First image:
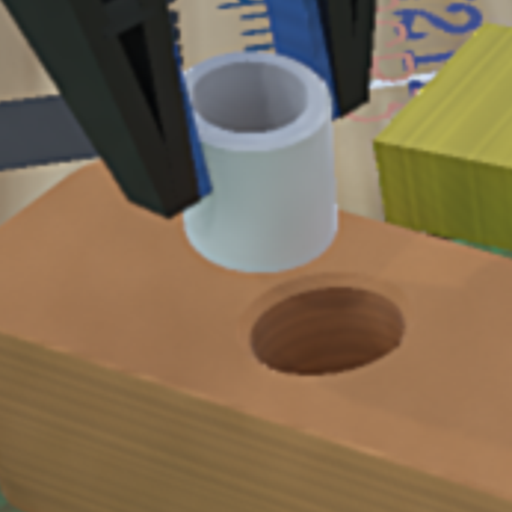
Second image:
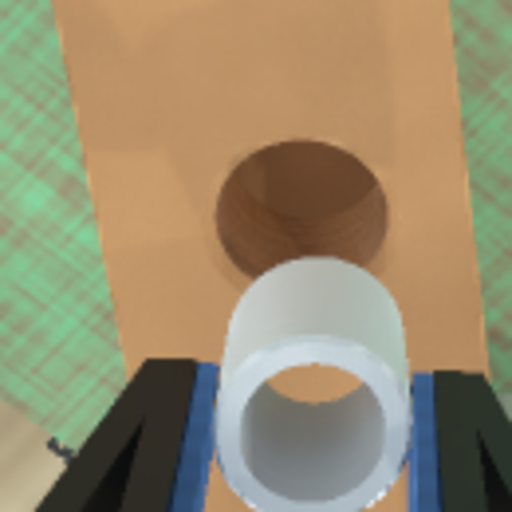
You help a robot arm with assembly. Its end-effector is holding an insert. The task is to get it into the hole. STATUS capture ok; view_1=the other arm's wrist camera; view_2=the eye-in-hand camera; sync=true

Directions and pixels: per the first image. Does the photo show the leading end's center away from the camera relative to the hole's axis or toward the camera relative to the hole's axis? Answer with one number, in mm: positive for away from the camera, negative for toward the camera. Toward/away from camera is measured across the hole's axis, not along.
2.2

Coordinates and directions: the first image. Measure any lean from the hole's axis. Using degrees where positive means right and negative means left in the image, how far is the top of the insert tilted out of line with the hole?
5°

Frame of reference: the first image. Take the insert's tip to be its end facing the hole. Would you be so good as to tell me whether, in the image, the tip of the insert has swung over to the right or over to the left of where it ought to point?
It has swung 5° over to the left.

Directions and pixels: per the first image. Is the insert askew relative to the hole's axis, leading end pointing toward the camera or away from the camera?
away

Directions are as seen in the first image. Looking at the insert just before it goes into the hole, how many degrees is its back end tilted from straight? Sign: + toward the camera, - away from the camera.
+8°

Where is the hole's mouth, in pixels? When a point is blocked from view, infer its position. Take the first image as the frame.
(325,322)

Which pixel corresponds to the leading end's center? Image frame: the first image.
(261,222)

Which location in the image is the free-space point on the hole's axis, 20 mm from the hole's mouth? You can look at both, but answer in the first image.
(291,146)

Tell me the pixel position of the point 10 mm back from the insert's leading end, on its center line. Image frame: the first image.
(254,138)

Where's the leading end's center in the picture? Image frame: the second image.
(316,341)

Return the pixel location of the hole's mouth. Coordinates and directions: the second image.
(301,224)

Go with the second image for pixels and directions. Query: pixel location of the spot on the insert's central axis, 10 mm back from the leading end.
(313,401)

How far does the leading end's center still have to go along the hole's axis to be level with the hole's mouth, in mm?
11.1 mm

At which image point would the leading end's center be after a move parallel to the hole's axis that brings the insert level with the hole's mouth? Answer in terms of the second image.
(321,267)

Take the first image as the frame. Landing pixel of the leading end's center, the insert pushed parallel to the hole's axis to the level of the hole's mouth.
(281,317)
